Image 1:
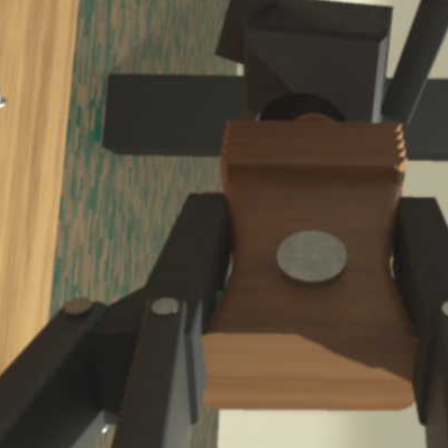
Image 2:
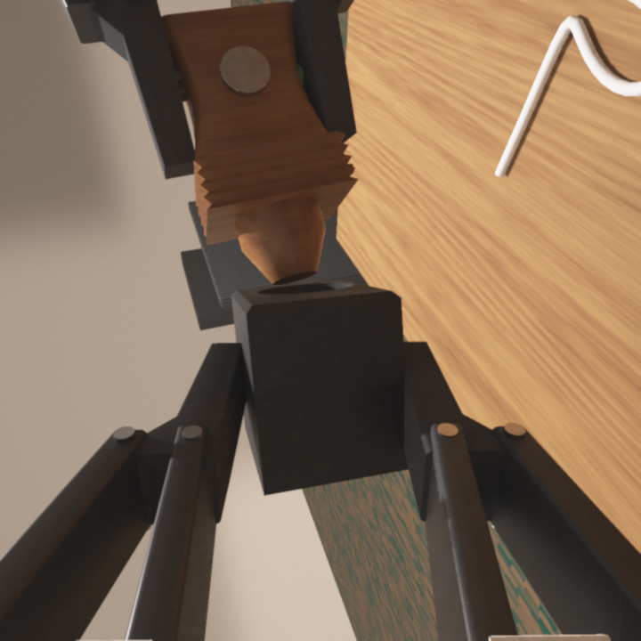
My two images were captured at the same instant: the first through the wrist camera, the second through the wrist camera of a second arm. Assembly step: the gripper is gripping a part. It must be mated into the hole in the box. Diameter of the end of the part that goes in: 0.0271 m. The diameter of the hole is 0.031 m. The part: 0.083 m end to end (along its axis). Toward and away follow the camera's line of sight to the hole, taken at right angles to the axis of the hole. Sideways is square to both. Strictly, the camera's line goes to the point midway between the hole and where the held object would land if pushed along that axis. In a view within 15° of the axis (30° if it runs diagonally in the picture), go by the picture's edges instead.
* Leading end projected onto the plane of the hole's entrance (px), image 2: [296, 290]
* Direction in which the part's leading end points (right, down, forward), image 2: [0.27, 0.96, -0.07]
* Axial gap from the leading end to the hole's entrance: 4 mm
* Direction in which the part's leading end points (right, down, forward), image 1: [-0.01, -0.60, 0.80]
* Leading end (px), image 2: [294, 278]
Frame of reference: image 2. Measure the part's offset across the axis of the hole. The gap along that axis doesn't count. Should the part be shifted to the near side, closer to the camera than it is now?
No
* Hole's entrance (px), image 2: [305, 288]
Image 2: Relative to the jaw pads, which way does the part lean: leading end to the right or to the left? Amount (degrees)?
0 deg
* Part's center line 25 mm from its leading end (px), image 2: [273, 202]
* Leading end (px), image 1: [314, 133]
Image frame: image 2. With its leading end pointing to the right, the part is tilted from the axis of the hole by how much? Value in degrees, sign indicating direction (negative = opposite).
11
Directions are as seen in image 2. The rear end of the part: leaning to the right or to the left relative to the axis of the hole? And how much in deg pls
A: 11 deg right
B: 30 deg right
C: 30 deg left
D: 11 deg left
D
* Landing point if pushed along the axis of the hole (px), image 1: [315, 128]
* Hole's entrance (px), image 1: [302, 141]
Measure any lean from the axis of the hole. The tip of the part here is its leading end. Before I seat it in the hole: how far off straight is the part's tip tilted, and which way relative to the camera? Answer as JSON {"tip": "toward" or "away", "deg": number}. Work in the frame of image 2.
{"tip": "toward", "deg": 13}
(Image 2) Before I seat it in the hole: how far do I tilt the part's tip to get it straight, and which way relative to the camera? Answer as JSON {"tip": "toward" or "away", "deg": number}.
{"tip": "away", "deg": 13}
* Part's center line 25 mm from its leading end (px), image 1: [313, 187]
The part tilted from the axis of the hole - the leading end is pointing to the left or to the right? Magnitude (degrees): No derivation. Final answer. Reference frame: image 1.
Left, 12 deg
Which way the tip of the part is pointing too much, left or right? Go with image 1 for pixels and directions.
It points too much to the left.
